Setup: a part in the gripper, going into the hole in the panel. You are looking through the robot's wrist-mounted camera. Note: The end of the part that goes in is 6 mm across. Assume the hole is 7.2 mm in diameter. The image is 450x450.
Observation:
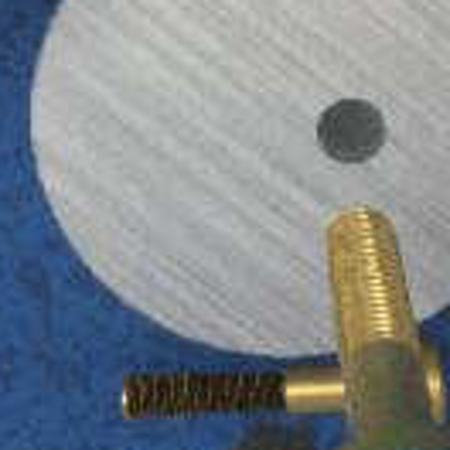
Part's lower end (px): (360, 236)
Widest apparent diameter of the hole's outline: 70 px
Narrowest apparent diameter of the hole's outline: 65 px
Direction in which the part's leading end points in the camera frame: [0.00, -0.32, 0.95]
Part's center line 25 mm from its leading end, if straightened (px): (382, 397)
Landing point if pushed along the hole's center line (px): (341, 108)
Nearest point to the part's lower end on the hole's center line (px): (372, 264)
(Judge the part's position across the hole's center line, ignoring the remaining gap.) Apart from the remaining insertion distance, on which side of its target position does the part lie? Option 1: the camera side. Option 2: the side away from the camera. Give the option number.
1
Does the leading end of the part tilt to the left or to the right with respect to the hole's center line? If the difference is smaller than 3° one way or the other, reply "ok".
ok
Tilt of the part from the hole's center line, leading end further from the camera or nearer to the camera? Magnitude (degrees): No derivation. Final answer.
Nearer, 3°
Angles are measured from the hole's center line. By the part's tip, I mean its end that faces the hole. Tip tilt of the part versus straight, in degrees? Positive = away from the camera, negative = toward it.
-3°
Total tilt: 3°
